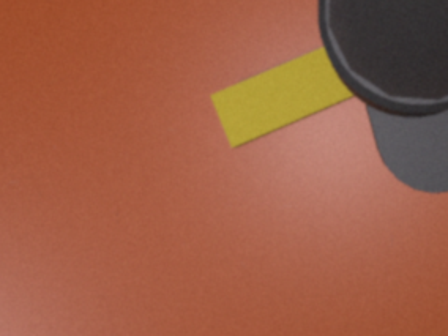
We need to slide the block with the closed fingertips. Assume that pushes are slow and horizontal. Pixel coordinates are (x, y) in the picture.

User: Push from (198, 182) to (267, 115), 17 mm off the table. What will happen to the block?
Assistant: It slides along with almost no turn.
